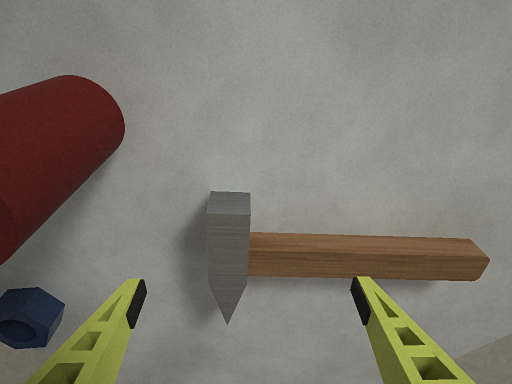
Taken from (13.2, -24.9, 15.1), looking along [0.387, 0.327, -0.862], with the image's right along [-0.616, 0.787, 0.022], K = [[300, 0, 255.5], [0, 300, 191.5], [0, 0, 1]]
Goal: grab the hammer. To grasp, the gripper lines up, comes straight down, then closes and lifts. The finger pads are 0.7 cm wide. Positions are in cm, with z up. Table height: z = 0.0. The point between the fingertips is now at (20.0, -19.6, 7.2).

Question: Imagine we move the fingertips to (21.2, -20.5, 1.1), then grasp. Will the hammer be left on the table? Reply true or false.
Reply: false
